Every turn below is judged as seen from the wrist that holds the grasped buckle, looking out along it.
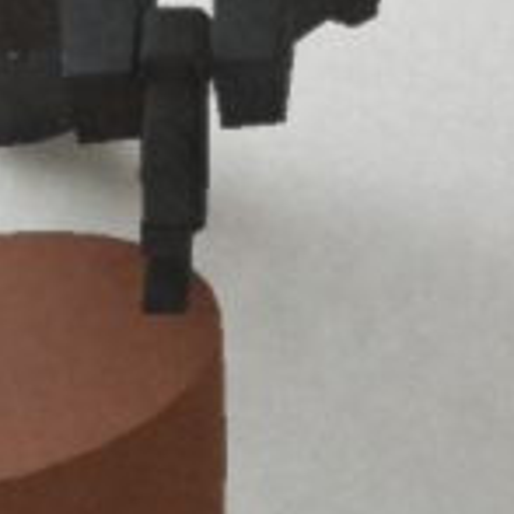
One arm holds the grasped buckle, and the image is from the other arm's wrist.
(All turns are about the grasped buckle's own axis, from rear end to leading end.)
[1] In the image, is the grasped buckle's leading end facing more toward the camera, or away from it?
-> toward

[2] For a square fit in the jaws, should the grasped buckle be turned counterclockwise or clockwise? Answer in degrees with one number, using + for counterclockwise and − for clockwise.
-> -7.4
